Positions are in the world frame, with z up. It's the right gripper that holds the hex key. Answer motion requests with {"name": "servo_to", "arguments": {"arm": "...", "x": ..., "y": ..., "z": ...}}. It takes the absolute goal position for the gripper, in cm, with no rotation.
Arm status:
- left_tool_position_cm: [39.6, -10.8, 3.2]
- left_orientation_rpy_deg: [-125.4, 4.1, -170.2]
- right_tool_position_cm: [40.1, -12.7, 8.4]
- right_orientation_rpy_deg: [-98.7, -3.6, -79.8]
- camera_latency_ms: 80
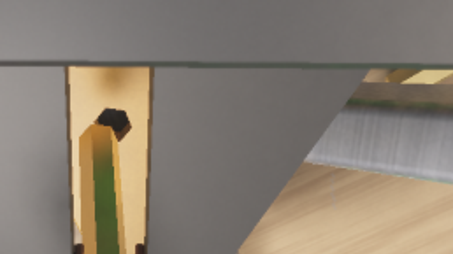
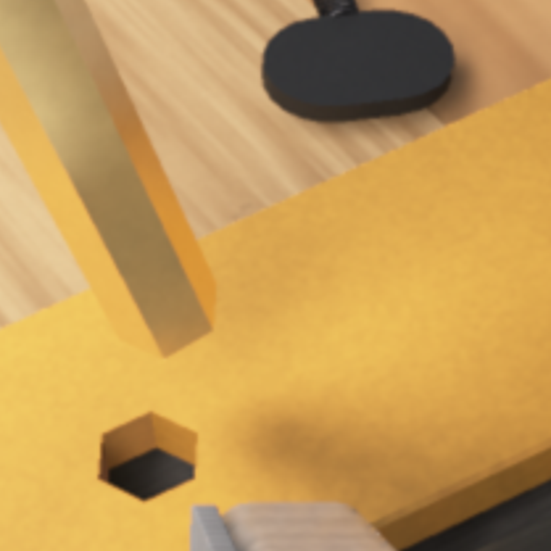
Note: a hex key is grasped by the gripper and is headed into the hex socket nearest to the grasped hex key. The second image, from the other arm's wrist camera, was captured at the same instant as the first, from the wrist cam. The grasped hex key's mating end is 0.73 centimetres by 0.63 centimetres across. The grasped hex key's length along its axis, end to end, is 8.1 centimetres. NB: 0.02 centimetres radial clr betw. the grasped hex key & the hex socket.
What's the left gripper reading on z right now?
3.2
